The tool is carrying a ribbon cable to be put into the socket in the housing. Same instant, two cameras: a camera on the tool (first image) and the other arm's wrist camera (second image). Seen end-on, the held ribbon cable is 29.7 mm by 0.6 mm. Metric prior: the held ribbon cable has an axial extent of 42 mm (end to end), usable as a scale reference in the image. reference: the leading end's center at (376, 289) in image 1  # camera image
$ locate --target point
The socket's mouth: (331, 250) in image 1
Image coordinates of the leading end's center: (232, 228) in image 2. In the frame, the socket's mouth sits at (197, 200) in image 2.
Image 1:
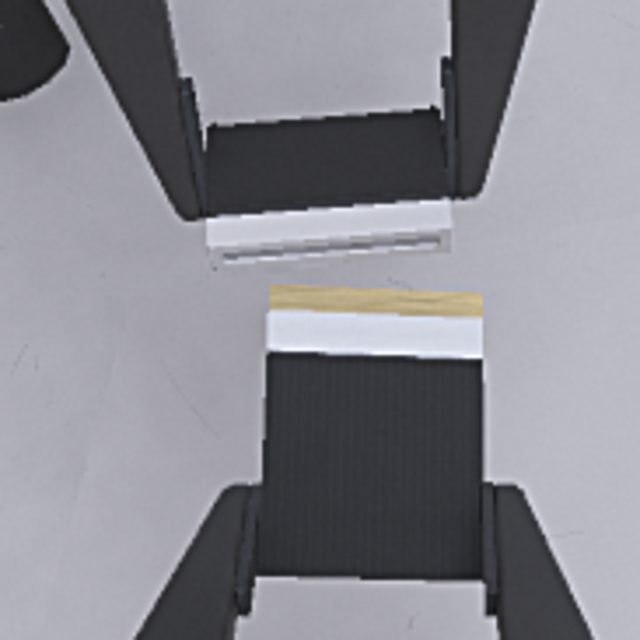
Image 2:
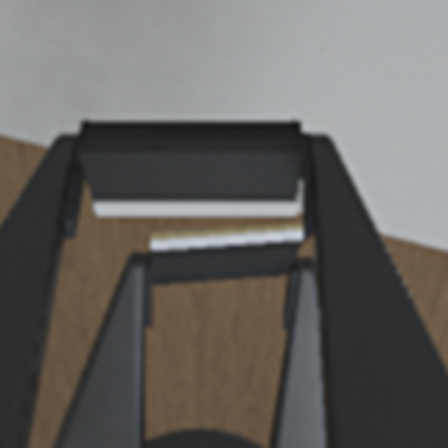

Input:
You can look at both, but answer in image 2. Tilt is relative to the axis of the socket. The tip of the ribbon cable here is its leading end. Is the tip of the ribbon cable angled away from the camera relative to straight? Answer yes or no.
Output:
no

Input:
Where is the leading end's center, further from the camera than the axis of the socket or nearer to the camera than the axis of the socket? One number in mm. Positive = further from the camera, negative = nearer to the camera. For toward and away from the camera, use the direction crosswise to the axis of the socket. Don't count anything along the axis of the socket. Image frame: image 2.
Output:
-1.8

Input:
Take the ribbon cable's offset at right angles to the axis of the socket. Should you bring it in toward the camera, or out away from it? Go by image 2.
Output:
Out away from it

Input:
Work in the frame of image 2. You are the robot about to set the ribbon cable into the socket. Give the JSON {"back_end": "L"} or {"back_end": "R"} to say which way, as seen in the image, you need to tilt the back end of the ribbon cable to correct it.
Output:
{"back_end": "R"}

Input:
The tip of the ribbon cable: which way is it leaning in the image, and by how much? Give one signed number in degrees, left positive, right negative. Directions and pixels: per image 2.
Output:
-4°

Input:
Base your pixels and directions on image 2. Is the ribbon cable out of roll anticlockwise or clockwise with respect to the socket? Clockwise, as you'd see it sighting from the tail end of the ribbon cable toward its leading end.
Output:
clockwise

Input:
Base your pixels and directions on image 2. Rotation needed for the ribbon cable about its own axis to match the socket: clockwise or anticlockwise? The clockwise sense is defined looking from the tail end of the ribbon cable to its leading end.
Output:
anticlockwise

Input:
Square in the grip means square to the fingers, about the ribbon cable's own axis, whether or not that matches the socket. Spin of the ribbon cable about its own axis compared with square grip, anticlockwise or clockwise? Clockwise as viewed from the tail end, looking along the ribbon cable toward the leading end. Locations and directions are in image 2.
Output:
clockwise
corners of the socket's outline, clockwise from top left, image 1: (223, 254), (437, 238), (438, 245), (225, 262)
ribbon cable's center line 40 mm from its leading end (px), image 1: (372, 566)
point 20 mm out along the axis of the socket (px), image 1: (337, 366)
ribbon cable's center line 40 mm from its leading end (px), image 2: (220, 278)
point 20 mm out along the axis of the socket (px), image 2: (202, 247)
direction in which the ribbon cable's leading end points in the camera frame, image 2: [0.08, -0.33, -0.94]
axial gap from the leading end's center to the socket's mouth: 8.6 mm
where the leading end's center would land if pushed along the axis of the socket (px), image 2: (231, 207)
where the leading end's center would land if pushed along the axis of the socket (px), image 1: (373, 240)

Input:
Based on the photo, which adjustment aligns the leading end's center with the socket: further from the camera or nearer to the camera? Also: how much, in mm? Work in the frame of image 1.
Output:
further, 1.4 mm

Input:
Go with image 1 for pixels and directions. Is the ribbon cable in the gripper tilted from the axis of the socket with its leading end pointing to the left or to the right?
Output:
right

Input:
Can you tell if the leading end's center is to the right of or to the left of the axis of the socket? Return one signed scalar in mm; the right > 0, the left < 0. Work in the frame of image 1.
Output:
+6.0

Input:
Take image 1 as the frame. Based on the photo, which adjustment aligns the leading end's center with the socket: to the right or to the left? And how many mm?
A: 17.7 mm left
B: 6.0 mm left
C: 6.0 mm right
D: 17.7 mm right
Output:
B
